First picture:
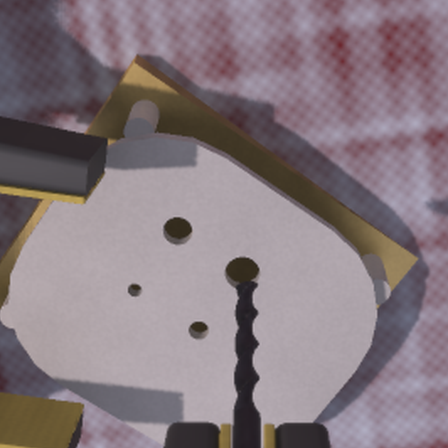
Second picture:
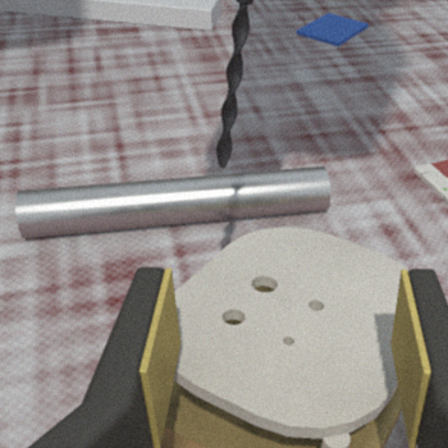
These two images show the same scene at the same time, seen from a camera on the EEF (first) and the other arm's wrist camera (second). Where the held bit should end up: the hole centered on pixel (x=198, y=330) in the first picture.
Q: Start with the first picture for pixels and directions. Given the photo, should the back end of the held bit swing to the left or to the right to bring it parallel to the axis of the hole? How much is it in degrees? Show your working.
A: Leading end at (247, 285)
30 mm back along its center line: (246, 403)
If it were straight, that would be at (245, 385)
The difference has a component of 2.4 px to the right
At about 8.3 px/mm, that's 2.4 / 8.3 = 0.3 mm
Its back end leans asin(0.3 / 30) = 1° that way, so its leading end points to the left
=> 1° left
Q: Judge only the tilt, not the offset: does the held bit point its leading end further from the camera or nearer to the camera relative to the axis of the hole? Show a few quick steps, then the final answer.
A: Leading end at (247, 285)
30 mm back along its center line: (246, 403)
If it were straight, that would be at (245, 385)
The difference has a component of 18.3 px further from the camera
At about 7.29 px/mm, that's 18.3 / 7.29 = 2.5 mm
Its back end leans asin(2.5 / 30) = 5° that way, so its leading end points nearer to the camera
=> nearer
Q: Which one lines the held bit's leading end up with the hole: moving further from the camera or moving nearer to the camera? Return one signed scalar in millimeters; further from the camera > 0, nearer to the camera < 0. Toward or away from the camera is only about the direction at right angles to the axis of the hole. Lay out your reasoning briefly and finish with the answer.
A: The first picture: leading end at (247, 285), hole at (198, 330)
The second picture: leading end at (221, 164), hole at (316, 305)
Let g be the gap along the axis, d the offset away from the first picture's camera, and s the offset to the right in the first picture
s ≈ 7.2 mm
In the first picture it looks -7.1 mm out along the axis: 0.43 g + 0.9 d - 0.04 s = -7.1
In the second picture it looks 25.3 mm out along the axis: 0.76 g + 0.12 d + 0.63 s = 25.3
Solving: g = 30.8 mm, d = -22.3 mm
=> 22.3
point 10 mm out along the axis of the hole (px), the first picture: (196, 356)
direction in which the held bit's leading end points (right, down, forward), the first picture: [-0.02, -0.50, 0.87]
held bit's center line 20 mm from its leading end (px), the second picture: (234, 71)
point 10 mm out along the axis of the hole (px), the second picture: (321, 270)
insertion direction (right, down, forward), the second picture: [-0.10, 0.85, 0.52]
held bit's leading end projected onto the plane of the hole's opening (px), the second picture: (217, 282)
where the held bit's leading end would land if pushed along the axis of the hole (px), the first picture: (248, 213)
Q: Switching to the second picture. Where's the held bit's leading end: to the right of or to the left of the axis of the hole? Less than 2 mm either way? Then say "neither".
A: left
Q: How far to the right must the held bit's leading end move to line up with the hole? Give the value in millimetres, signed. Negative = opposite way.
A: 23.0
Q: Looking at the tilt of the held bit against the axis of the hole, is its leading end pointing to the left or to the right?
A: left
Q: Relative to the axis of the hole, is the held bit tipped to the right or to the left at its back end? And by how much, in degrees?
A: 5° right
